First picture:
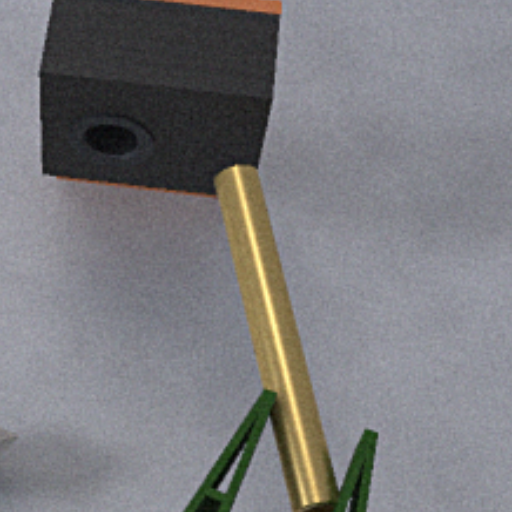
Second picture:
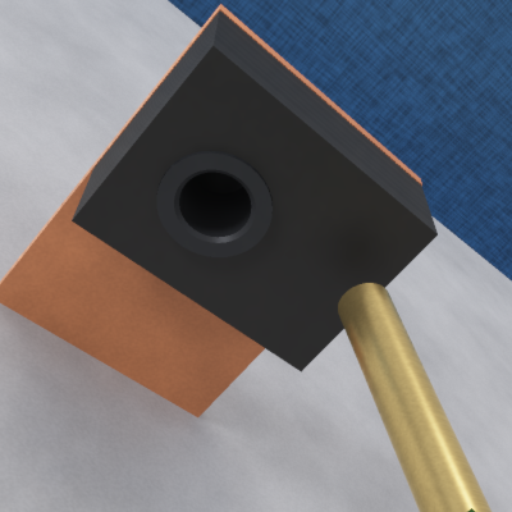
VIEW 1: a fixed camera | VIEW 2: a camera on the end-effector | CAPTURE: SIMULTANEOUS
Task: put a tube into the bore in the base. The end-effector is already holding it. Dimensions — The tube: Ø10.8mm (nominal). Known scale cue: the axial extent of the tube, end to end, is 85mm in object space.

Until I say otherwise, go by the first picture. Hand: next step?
Tilt the tube's rear end 16.5° left, pivoting on its tip. Shift the tube 32 mm left and 6 mm to the far side. Then push it straight in.
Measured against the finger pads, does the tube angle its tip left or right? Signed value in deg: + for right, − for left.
-32.5
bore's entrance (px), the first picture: [111, 142]
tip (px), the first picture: [236, 177]
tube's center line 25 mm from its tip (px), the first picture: [258, 267]
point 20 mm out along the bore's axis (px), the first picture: [101, 209]
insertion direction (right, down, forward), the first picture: [0.13, -0.87, 0.48]
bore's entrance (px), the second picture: [215, 207]
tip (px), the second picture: [364, 304]
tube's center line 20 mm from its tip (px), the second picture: [394, 374]
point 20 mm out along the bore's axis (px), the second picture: [209, 254]
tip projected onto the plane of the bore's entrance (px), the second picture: [360, 279]
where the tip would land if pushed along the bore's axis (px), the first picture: [239, 143]
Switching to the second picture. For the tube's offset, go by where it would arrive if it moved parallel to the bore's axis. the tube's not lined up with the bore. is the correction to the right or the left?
to the left
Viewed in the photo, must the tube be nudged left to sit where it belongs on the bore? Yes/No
Yes
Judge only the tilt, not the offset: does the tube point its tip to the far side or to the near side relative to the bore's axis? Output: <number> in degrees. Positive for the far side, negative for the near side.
-11.5
